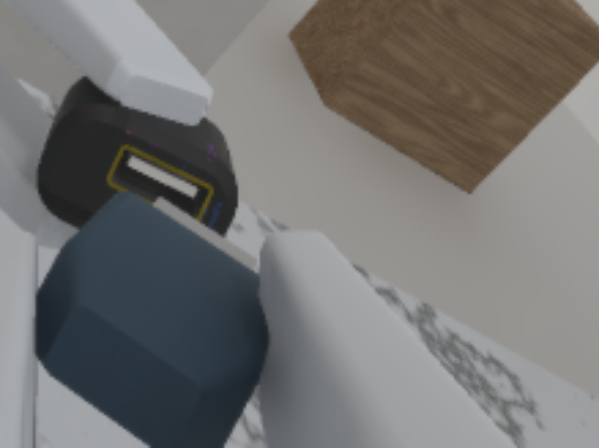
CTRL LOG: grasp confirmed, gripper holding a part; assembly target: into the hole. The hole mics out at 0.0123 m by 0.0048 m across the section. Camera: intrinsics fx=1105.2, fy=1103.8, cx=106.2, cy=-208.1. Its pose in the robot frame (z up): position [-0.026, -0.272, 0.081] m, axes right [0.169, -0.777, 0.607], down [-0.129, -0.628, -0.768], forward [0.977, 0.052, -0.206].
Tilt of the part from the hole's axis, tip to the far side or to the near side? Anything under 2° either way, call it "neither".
Far side
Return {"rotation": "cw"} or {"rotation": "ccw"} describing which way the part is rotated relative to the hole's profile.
{"rotation": "cw"}
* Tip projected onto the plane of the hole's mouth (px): [189, 165]
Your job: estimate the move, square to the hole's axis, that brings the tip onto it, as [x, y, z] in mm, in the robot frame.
[-0.9, 1.4, -4.3]
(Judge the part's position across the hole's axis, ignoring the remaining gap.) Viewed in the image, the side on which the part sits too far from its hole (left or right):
Right
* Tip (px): [198, 245]
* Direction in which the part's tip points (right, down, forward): [0.24, 0.13, 0.96]
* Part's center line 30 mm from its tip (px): [139, 346]
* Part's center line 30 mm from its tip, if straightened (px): [214, 389]
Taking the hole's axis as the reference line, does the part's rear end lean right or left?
Left
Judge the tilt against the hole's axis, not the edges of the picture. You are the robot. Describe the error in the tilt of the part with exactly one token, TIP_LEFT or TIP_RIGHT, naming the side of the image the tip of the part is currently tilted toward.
TIP_RIGHT
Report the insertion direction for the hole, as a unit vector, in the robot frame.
[0.98, 0.00, -0.21]
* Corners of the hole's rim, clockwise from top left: [125, 147], [210, 189], [194, 222], [109, 181]
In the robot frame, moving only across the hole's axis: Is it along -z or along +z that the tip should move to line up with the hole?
-z
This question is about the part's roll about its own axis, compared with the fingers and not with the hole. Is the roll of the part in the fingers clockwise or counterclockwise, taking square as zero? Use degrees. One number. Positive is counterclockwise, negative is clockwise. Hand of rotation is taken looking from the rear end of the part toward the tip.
-29
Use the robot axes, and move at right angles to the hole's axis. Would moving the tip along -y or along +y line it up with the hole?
+y
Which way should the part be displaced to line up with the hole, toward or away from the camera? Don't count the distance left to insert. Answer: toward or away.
away
